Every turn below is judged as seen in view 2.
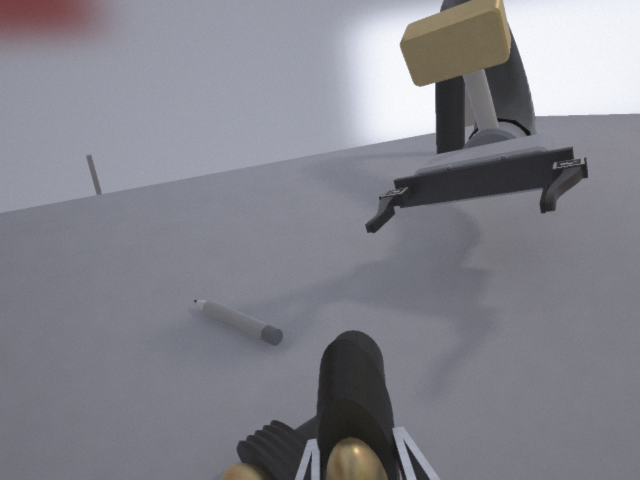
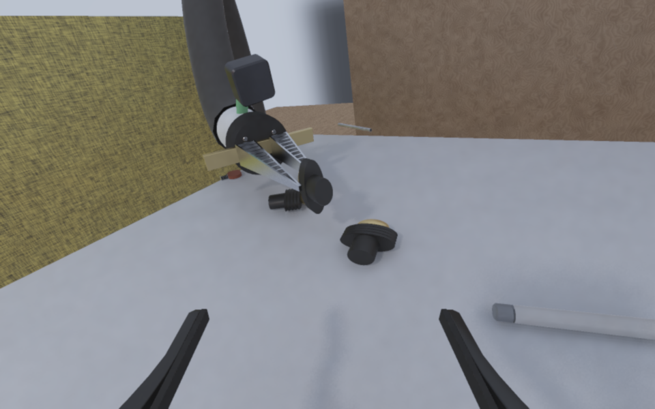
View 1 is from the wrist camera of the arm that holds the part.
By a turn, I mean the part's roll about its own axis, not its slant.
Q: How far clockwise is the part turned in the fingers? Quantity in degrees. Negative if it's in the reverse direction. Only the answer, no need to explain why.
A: 5.1
